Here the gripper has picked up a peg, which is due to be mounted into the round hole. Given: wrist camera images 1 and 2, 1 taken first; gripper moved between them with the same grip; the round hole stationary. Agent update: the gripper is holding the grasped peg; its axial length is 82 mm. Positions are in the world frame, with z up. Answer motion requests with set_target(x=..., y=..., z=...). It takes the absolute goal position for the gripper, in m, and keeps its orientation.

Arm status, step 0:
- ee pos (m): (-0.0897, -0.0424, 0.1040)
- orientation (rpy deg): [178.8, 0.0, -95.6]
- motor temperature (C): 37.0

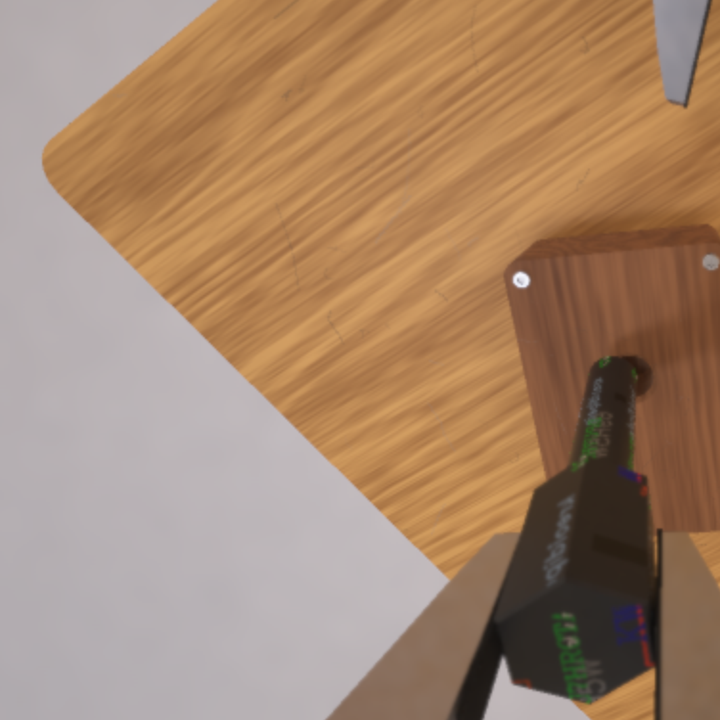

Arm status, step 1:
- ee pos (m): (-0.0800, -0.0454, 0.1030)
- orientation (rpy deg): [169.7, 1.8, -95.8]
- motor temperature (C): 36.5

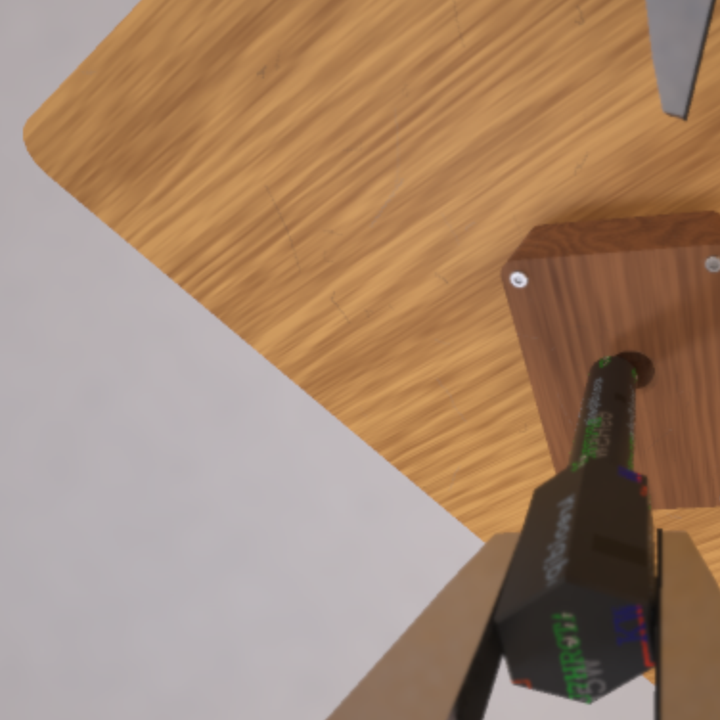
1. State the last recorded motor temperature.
36.5 C
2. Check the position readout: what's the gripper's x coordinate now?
-0.0800 m
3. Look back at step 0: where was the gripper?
(-0.0897, -0.0424, 0.1040)
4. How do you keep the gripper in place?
set_target(x=-0.0800, y=-0.0454, z=0.1030)
